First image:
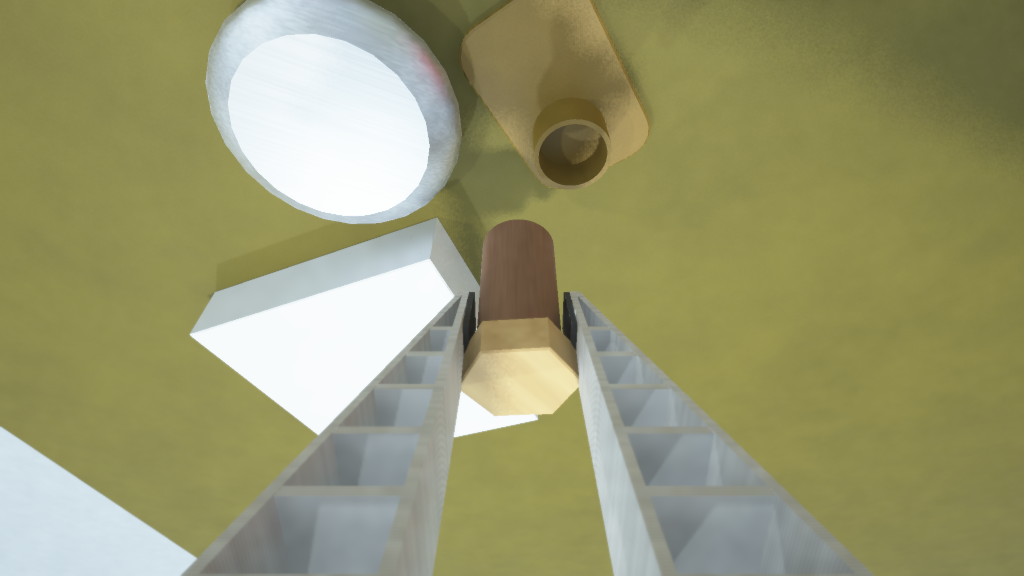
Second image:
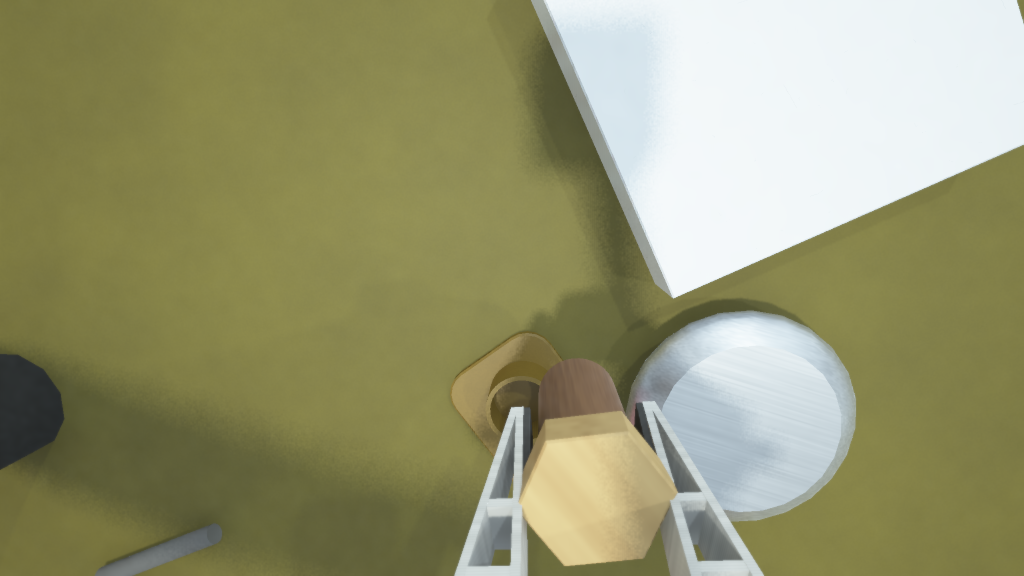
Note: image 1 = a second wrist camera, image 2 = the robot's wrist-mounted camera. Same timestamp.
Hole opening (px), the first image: (572, 156)
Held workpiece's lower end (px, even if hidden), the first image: (518, 244)
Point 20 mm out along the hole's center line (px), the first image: (577, 186)
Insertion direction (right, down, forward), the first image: [0.00, -0.70, 0.72]
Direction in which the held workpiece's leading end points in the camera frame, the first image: [0.00, -0.70, 0.72]
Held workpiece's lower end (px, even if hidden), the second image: (576, 392)
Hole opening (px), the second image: (522, 410)
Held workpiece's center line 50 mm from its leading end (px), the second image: (591, 477)
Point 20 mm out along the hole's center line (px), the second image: (520, 435)
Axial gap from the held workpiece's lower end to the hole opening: 28.2 mm
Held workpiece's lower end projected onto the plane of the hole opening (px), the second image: (571, 363)
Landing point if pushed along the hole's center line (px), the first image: (517, 198)
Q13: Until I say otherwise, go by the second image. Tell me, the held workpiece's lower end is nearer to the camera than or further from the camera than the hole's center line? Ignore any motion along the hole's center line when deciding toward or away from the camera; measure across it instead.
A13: Nearer
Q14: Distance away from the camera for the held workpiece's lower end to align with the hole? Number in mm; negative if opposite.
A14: 18.9
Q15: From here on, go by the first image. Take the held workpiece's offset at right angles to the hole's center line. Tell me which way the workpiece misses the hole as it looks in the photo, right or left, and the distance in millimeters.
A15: Left, 21.9 millimeters
